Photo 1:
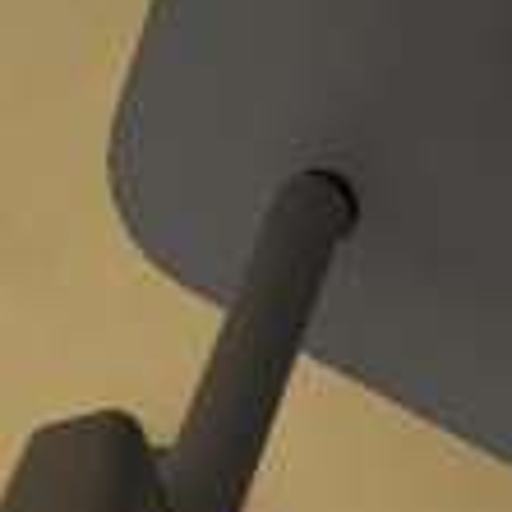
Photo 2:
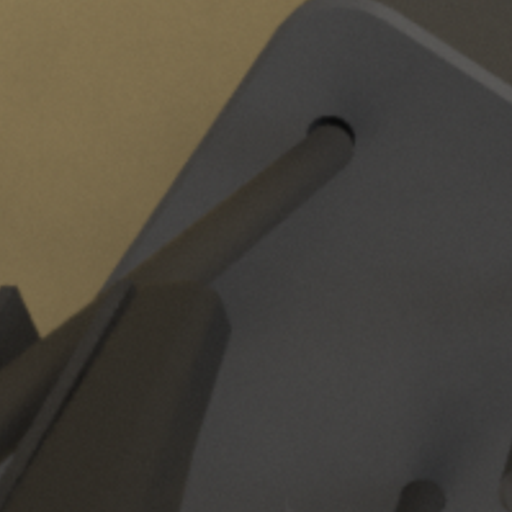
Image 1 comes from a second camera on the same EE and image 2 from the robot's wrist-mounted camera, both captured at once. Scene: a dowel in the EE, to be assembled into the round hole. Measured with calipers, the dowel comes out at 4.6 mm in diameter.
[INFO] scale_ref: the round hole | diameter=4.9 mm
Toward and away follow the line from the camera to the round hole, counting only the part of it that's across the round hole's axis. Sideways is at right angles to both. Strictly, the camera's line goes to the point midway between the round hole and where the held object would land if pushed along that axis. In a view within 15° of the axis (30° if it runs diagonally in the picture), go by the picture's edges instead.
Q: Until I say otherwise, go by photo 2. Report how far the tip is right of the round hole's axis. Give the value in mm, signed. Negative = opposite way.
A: 1.0
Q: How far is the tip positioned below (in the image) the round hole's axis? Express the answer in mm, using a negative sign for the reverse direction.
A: -0.1
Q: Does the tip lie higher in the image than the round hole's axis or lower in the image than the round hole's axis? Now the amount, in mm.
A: Higher, 0.1 mm
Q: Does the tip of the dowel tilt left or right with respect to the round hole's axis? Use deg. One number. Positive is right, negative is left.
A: 9
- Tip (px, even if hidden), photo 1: (311, 204)
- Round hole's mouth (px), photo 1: (322, 208)
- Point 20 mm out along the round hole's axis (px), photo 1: (234, 353)
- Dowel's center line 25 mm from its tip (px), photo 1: (212, 464)
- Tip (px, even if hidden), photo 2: (334, 145)
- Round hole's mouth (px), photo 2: (330, 138)
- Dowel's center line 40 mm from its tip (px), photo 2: (33, 390)
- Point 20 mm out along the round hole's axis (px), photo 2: (249, 234)
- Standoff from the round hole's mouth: 1.9 mm
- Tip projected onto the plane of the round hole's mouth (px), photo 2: (340, 137)
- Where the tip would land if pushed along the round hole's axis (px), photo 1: (318, 192)
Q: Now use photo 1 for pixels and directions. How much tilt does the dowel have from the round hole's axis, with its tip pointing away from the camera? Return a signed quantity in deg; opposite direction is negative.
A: -7
